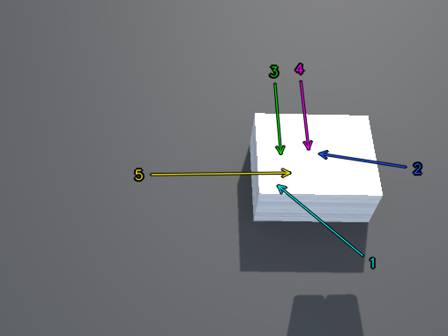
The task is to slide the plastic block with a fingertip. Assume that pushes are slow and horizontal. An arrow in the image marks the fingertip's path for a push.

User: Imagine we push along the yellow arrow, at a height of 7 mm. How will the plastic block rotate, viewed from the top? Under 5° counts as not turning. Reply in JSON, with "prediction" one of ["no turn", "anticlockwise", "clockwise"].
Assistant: {"prediction": "no turn"}
